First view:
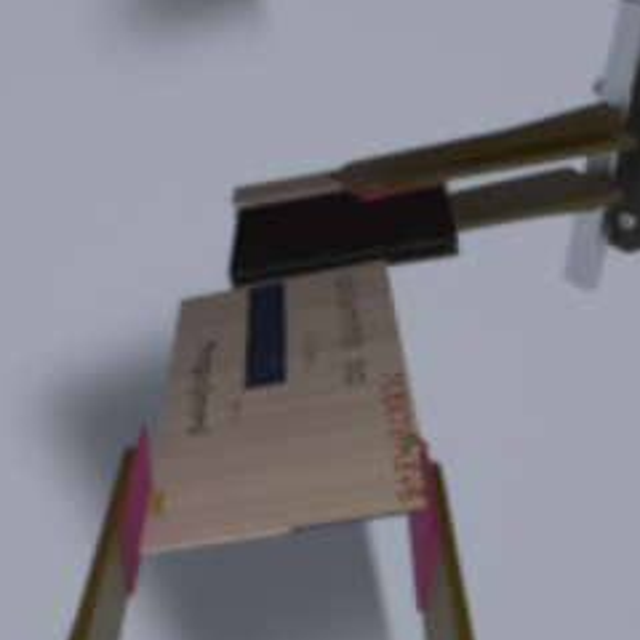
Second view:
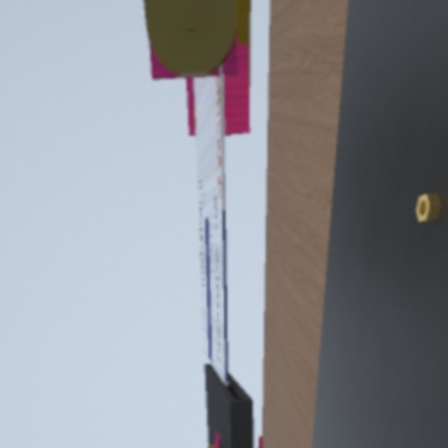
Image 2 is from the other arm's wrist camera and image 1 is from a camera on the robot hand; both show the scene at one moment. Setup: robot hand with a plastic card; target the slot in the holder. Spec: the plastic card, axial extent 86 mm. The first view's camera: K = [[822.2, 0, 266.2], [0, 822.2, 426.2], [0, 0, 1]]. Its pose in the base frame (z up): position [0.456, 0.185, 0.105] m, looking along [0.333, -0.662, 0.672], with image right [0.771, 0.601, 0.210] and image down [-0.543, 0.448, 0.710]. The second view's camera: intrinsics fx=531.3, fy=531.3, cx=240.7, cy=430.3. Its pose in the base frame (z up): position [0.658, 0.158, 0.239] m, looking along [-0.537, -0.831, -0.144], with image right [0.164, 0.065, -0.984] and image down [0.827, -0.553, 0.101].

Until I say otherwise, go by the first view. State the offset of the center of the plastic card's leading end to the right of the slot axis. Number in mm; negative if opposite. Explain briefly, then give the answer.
Tip at (281, 281), slot at (341, 264)
Gap along the axis ≈ 1.3 mm
Pushed straight in, it lands at (281, 278)
Its miss has a component of 60.0 px to the left
Scale that way ≈ 3.89 px/mm
Offset = 60.0 / 3.89 = 15.4 mm
=> -15.4
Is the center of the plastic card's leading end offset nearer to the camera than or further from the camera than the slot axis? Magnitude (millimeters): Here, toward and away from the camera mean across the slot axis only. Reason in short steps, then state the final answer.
The first view: tip at (281, 281), slot at (341, 264)
The second view: tip at (213, 365), slot at (224, 378)
Let g be the gap along the axis, d the offset away from the first view's camera, and s the offset to the right in the first view
s ≈ -15.4 mm
In the first view it looks 3.3 mm out along the axis: 0.52 g + 0.85 d + 0.06 s = 3.3
In the second view it looks 4.2 mm out along the axis: 0.98 g + 0.01 d - 0.18 s = 4.2
Solving: g = 1.4 mm, d = 4.1 mm
=> Further, 4.1 mm
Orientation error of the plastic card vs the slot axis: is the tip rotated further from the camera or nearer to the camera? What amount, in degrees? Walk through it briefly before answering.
If it were straight, the plastic card would be seen about 32° from end-on
It's seen about 31° from end-on
Its back end leans 32 - 31 = 1° nearer to the camera, so its tip points further from the camera
=> Further, 1 degree
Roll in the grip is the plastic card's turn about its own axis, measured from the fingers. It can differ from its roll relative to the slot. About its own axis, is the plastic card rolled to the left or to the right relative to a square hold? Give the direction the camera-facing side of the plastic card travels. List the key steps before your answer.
Across its tip, its midline runs from (186, 299) to (380, 261)
Square in the fingers, that would run from (181, 278) to (380, 283)
So it's rolled about 14° to the left
=> Left
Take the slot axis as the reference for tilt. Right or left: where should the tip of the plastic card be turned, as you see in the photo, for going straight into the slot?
right
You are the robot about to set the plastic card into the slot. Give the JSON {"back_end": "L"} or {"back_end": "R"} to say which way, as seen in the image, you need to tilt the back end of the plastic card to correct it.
{"back_end": "L"}
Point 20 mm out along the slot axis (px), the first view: (343, 309)
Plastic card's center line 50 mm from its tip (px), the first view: (282, 404)
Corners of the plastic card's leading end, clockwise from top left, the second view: (202, 351), (205, 351), (227, 384), (224, 384)
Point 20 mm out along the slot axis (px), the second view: (221, 307)
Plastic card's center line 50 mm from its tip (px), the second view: (209, 192)
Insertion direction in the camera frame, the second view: [0.03, 0.96, 0.28]
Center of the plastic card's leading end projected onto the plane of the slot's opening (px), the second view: (213, 369)
